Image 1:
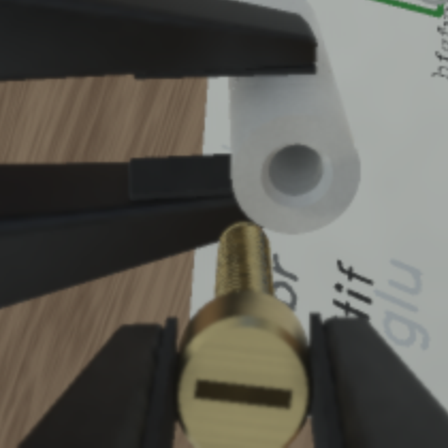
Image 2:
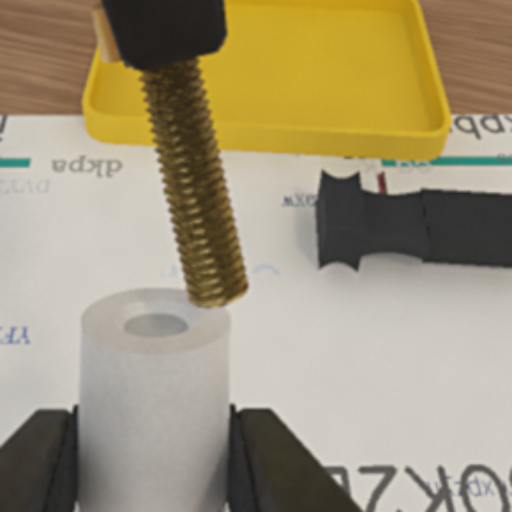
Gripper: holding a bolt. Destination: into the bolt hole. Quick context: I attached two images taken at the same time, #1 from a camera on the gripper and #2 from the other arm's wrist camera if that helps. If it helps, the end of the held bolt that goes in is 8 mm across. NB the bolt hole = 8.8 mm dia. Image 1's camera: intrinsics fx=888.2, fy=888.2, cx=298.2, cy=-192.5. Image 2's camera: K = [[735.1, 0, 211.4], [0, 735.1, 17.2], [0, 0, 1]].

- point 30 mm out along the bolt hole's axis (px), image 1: (319, 308)
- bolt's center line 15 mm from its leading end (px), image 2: (193, 178)
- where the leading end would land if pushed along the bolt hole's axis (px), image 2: (218, 345)
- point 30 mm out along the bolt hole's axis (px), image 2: (159, 97)
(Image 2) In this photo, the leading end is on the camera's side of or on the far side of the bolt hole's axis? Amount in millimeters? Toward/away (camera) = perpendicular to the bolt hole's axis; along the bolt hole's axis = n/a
7.8 mm to the camera's side
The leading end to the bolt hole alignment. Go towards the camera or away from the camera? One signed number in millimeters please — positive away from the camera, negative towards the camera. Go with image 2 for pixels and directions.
7.8
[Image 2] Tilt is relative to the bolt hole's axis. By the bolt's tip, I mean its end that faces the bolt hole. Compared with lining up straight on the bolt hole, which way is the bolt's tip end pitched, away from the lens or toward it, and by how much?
Away from the lens, 3°
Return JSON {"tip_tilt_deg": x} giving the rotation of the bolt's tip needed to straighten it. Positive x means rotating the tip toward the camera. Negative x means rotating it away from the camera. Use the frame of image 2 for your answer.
{"tip_tilt_deg": 3}
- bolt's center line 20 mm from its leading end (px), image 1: (243, 310)
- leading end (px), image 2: (219, 293)
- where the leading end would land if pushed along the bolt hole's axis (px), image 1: (242, 221)
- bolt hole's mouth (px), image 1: (296, 174)
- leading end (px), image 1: (244, 248)
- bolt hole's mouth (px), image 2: (156, 317)
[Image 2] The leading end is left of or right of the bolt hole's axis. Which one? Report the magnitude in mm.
8.2 mm right
